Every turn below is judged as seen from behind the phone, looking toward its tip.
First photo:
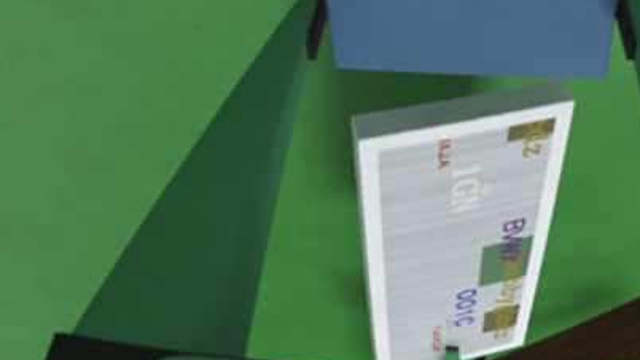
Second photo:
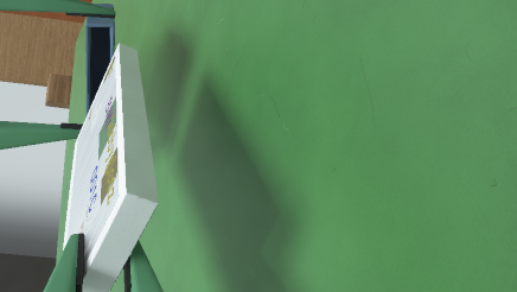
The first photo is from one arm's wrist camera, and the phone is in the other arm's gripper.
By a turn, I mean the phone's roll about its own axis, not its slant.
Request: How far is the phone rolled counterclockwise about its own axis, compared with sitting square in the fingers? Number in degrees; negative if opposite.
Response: -21.8
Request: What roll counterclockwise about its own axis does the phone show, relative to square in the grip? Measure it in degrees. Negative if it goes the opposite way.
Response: -21.8
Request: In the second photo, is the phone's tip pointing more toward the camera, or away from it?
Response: away
